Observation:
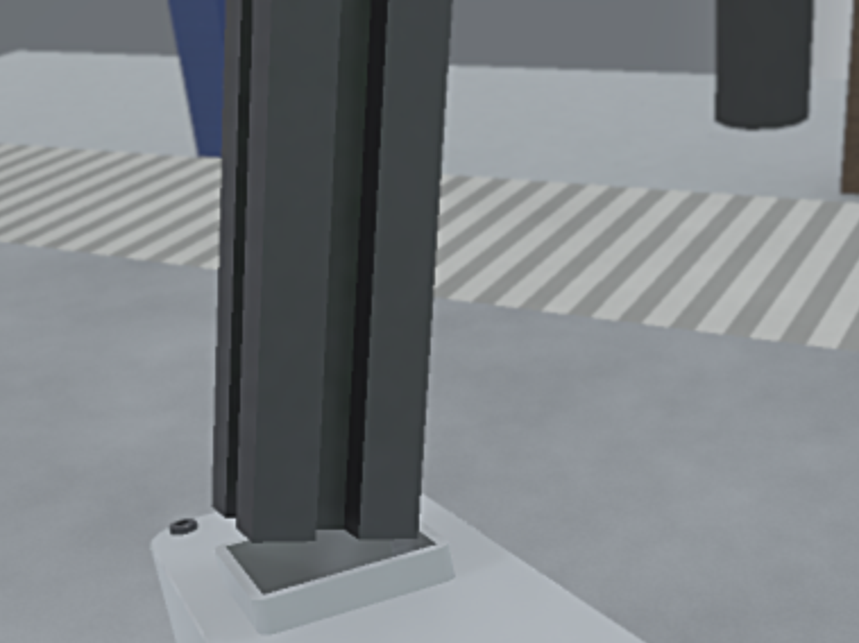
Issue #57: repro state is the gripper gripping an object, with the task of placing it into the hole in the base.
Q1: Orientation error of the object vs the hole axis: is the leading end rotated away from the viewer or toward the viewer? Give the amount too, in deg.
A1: Toward, 5°
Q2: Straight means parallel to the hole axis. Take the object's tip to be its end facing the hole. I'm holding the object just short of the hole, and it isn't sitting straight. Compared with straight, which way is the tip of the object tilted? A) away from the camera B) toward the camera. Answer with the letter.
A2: B
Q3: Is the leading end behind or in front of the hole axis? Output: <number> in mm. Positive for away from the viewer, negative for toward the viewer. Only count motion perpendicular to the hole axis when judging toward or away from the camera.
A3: -2
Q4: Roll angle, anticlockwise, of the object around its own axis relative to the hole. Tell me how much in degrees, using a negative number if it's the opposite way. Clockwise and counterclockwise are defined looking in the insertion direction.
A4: 2
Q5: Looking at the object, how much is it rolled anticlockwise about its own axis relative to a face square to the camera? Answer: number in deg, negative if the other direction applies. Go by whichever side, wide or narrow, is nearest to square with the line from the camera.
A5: 18
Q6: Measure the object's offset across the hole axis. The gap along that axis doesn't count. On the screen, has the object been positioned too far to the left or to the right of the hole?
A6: It has been positioned too far to the left.
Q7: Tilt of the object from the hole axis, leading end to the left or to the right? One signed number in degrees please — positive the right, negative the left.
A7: -15
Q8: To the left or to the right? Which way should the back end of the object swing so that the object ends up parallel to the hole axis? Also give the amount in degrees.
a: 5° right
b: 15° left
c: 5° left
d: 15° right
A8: b
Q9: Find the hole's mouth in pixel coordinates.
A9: (327, 545)
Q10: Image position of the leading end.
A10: (311, 522)
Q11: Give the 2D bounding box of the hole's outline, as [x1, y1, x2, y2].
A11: [225, 503, 437, 595]
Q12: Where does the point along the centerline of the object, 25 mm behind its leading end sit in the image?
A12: (321, 315)
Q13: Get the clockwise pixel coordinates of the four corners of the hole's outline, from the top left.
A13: (225, 546), (382, 503), (437, 544), (263, 595)
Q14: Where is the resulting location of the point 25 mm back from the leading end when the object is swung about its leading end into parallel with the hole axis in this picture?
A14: (267, 320)
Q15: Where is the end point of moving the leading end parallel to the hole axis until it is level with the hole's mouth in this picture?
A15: (318, 551)
